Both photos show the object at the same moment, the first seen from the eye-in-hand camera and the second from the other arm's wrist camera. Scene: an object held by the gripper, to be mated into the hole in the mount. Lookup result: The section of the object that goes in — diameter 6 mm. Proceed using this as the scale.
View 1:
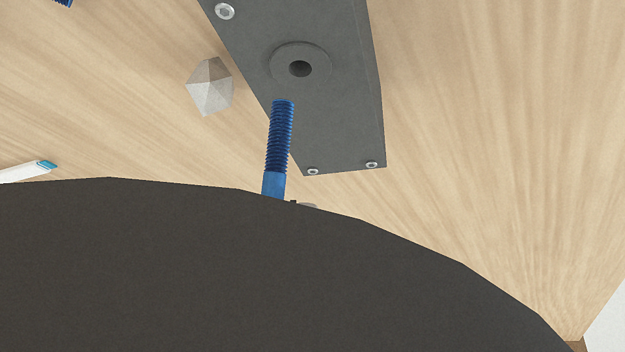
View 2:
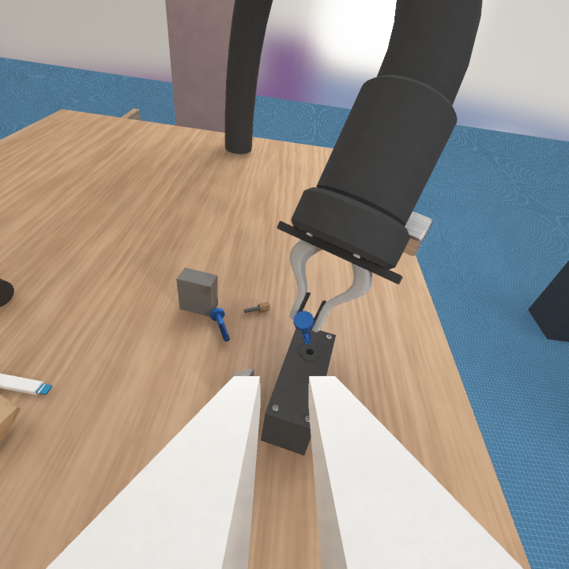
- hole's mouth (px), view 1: [300, 69]
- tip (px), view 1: [283, 102]
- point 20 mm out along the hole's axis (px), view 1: [296, 129]
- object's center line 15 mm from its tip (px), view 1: [276, 159]
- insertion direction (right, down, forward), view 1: [0.03, -0.88, 0.48]
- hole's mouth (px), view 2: [309, 351]
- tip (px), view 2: [307, 341]
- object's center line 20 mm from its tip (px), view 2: [305, 329]
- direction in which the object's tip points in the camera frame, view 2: [0.13, 0.56, 0.82]
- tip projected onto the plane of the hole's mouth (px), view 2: [305, 349]
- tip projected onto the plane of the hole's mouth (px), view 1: [285, 70]

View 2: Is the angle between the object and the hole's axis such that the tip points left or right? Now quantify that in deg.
10° right

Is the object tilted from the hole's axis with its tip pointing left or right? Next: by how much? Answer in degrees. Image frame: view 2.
10° right

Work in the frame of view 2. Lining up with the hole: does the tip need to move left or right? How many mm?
3.9 mm right

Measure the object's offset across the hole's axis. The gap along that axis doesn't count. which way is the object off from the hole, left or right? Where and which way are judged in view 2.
left

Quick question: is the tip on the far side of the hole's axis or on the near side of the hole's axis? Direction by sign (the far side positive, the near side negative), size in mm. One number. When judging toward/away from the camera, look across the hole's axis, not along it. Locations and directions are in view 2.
0.5

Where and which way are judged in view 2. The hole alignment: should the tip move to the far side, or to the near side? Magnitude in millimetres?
0.5 mm to the near side

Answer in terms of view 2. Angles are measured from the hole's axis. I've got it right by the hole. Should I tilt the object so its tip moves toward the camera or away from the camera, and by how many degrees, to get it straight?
Tip toward the camera, 18°

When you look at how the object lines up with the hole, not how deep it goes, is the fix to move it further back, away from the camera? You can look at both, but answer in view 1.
No

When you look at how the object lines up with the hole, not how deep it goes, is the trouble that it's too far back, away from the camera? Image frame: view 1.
Yes

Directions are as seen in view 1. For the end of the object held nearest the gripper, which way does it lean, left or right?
left

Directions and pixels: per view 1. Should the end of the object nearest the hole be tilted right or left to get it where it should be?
left
